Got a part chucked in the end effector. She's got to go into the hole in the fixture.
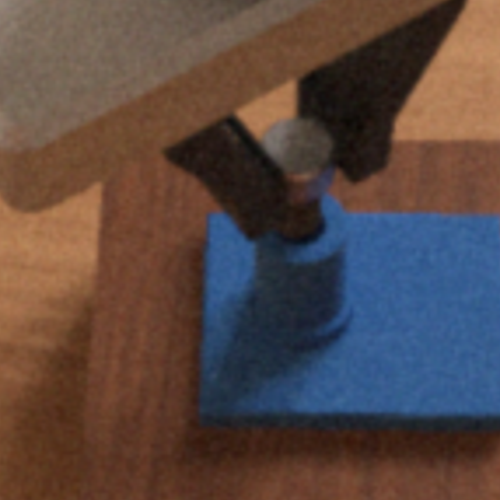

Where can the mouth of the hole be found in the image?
[299, 224]

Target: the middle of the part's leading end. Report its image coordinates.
[295, 215]

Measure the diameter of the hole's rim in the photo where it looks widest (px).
54

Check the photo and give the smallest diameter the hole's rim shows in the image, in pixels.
44

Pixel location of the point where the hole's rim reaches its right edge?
[326, 224]

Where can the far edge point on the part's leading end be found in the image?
[295, 194]

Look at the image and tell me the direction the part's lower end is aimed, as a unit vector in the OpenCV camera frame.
[0.08, 0.57, 0.82]

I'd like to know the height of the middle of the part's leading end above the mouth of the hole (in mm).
3

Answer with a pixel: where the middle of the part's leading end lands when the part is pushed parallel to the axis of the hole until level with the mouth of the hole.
[295, 222]

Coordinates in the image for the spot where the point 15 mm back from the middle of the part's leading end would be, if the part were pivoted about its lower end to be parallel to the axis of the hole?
[295, 177]

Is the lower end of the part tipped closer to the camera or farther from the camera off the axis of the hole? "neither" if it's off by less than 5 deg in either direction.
neither
